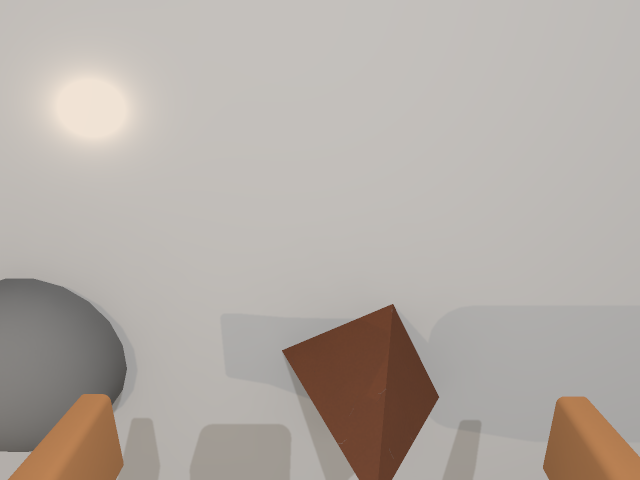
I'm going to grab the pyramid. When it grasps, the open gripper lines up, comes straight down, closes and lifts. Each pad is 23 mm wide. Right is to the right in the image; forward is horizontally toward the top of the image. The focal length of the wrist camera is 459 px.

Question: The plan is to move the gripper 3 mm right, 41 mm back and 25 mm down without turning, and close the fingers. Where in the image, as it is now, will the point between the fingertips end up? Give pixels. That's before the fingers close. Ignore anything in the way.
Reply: (340, 478)

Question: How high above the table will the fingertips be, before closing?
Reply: 17 mm

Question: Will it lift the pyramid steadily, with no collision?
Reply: No
